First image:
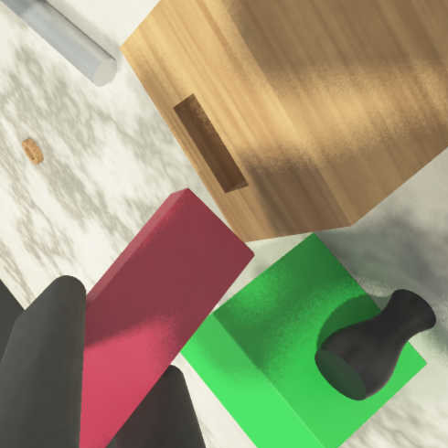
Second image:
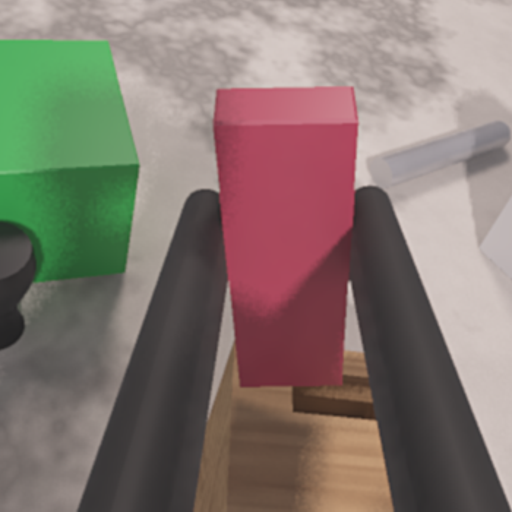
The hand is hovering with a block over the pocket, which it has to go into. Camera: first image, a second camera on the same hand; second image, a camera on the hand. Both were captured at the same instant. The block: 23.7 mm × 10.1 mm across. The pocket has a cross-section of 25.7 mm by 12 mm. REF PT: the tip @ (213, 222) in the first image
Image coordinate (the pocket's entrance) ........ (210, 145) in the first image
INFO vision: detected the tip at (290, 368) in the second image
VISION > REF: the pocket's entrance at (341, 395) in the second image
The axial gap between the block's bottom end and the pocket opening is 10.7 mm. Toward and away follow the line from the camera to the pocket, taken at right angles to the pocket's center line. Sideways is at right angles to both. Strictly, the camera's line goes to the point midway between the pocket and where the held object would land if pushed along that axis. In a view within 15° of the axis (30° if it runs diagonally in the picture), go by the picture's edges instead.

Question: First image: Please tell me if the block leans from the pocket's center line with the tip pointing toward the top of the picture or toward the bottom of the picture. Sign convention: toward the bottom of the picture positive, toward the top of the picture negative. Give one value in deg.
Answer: -14
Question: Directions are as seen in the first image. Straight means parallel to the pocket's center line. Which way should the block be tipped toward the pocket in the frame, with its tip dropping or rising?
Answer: dropping
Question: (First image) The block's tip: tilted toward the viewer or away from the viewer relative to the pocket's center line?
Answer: Toward
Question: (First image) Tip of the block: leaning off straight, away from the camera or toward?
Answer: Toward
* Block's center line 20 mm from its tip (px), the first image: (163, 284)
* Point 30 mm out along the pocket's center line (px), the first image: (116, 212)
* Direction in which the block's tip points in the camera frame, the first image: [0.63, -0.76, 0.18]
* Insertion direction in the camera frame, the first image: [0.77, -0.58, 0.25]
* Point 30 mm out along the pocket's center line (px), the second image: (378, 327)
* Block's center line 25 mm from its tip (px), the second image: (289, 303)
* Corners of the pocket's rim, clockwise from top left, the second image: (291, 368), (387, 379), (392, 422), (292, 412)
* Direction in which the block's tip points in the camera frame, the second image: [0.00, 0.75, 0.66]
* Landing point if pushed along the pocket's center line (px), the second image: (280, 391)
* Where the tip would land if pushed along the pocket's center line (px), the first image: (244, 198)
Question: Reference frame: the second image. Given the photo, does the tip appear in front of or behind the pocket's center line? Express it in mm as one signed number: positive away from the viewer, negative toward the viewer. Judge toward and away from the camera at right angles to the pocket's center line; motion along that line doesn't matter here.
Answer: -7.6
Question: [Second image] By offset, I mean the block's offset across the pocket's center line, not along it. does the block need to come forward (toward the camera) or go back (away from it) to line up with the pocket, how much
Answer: back, 7.6 mm
